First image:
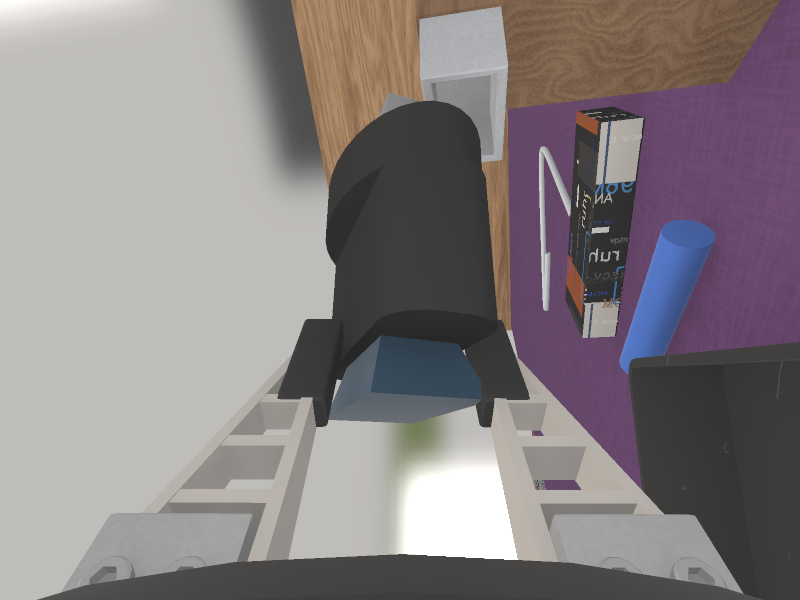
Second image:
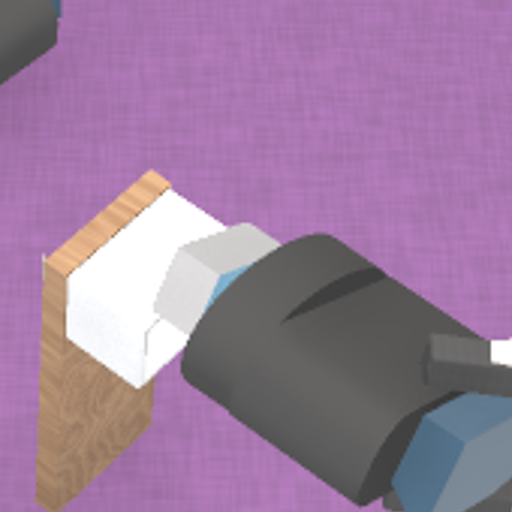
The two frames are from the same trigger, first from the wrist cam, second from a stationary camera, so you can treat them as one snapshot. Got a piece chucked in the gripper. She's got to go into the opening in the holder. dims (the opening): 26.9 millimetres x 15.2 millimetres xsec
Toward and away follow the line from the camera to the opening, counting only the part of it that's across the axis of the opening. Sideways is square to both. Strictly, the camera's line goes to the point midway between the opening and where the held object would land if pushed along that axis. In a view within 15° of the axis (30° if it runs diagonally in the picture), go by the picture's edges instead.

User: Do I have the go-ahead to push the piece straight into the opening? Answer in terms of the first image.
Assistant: Not yet. Turn the piece 29.4 deg anticlockwise, as seen from its back end. Move the piece 17.6 mm to the right and 2.1 mm toward the viewer. Then slide it straight in.
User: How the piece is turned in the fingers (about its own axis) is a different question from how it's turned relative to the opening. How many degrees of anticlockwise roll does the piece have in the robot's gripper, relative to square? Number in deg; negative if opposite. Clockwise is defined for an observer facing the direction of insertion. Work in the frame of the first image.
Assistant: -19.9
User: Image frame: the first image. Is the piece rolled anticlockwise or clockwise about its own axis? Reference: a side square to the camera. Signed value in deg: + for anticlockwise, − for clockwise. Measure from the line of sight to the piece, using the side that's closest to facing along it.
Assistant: -18.9
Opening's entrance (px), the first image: [465, 124]
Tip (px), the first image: [399, 136]
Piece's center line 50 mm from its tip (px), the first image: [397, 311]
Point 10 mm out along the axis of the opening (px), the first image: [468, 155]
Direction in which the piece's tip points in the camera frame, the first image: [0.00, -0.93, 0.38]
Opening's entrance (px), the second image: [191, 314]
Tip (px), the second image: [198, 263]
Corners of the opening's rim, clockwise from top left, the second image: [150, 330], [235, 253], [230, 298], [147, 376]
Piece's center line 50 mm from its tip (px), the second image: [397, 401]
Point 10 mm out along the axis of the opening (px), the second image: [229, 341]
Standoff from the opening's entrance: 0.7 mm
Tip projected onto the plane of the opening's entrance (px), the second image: [195, 261]
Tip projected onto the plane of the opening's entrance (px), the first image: [399, 134]
